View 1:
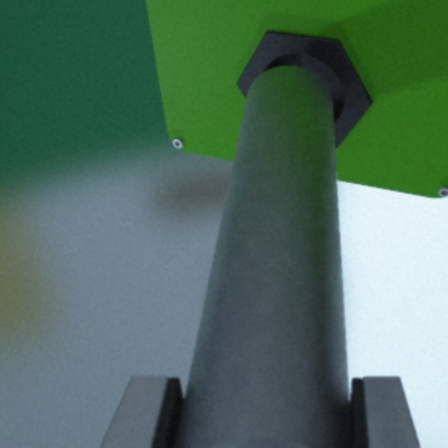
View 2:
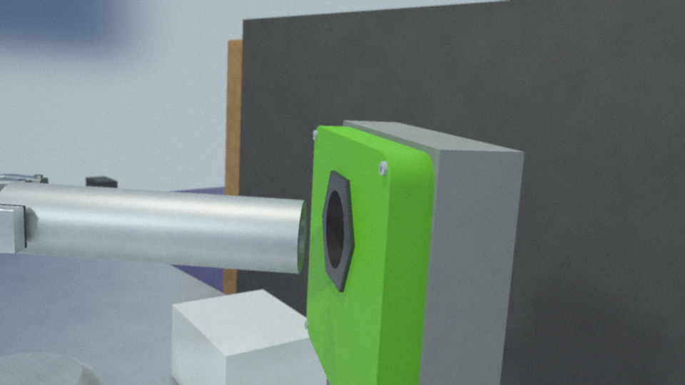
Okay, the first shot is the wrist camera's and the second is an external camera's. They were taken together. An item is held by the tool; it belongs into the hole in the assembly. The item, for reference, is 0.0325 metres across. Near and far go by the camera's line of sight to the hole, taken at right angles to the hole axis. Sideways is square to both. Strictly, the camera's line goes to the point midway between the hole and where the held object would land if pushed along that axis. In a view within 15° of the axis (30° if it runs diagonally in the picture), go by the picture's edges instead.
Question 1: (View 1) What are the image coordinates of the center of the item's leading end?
(289, 104)

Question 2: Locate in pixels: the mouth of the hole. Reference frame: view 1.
(301, 94)

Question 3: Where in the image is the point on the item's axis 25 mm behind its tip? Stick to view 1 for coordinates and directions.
(286, 142)

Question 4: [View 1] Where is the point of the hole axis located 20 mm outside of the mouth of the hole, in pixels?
(284, 119)

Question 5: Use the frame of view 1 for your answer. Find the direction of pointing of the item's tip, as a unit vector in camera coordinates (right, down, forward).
[0.00, -0.53, 0.85]

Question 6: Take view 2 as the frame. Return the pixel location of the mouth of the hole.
(334, 229)

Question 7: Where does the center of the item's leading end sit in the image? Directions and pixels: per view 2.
(302, 236)

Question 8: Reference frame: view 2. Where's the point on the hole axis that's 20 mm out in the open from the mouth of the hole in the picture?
(290, 229)

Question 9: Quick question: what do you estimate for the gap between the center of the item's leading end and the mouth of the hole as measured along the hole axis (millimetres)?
15

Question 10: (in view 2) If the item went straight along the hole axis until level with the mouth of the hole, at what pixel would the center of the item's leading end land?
(334, 236)

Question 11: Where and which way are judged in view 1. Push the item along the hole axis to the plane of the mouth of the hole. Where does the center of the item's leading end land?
(301, 86)

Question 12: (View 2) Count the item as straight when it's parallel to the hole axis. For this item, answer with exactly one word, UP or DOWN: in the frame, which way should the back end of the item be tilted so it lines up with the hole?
DOWN

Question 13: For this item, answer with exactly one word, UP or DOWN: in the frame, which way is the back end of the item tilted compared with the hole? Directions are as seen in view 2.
UP

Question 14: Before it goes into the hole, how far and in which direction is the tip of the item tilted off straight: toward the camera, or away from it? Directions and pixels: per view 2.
17° toward the camera

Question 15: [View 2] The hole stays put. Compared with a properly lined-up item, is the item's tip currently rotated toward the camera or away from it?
The tip is rotated 17° toward the camera.

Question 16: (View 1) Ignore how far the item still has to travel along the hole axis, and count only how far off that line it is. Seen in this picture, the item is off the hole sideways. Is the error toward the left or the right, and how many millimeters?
Toward the left, 2 mm

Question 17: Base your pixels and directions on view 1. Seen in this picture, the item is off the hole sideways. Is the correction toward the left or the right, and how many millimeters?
Toward the right, 2 mm
